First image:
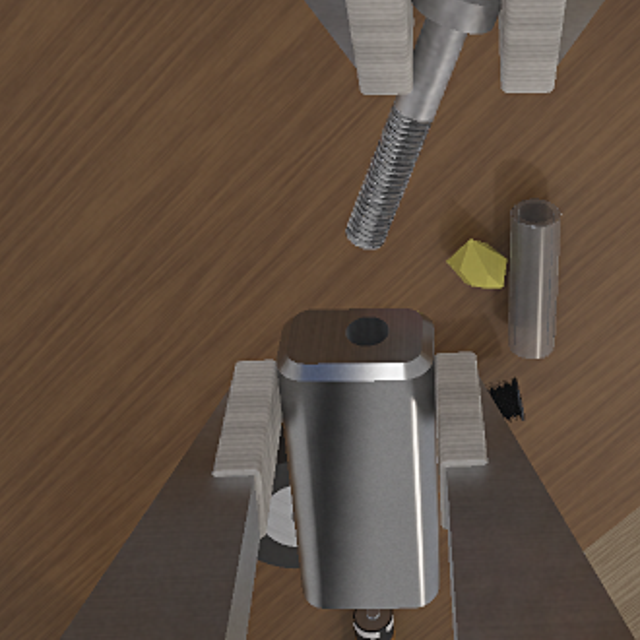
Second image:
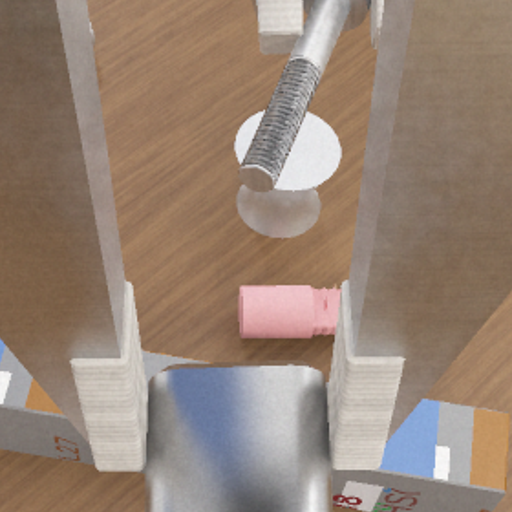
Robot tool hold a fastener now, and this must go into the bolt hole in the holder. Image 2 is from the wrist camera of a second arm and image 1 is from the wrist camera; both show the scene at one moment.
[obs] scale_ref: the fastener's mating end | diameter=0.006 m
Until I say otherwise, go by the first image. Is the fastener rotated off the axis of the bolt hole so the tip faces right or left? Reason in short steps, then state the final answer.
Tip at (364, 237)
30 mm back along its center line: (432, 61)
If it were straight, that would be at (352, 51)
The difference has a component of 79.5 px right
At about 7.62 px/mm, that's 79.5 / 7.62 = 10.4 mm
Its back end leans asin(10.4 / 30) = 20° that way, so its tip points left
Answer: Left
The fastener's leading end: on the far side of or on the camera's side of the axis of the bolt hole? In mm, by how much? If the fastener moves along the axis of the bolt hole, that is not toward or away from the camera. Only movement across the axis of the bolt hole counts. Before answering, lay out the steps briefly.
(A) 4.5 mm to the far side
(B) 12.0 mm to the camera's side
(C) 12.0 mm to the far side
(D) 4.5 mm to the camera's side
The first image: tip at (364, 237), bolt hole at (367, 331)
The second image: tip at (256, 179), bolt hole at (250, 385)
Let g be the gap along the axis, d the offset away from the first image's camera, and s the offset to the right in the first image
s ≈ 0.4 mm
In the first image it looks 13.1 mm out along the axis: 0.75 g + 0.66 d = 13.1
In the second image it looks 30.4 mm out along the axis: 0.89 g - 0.46 d - 0.04 s = 30.4
Solving: g = 28.0 mm, d = -12.0 mm
Answer: B
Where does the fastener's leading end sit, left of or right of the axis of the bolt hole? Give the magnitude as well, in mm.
Right, 0.4 mm
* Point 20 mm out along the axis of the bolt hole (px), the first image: (361, 232)
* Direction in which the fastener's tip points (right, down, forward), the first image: [-0.33, 0.84, 0.43]
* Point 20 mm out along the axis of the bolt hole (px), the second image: (248, 271)
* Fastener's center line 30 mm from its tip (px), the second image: (318, 36)
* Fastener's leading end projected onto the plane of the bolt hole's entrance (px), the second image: (259, 345)
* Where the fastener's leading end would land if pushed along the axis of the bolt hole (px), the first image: (373, 383)
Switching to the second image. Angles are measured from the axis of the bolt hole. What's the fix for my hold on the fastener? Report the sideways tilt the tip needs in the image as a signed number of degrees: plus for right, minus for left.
20°
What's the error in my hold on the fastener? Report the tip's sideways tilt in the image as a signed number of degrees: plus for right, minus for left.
-20°
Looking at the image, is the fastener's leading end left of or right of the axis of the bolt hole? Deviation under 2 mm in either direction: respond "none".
none
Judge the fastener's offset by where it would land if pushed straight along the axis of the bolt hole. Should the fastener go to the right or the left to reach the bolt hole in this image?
The left
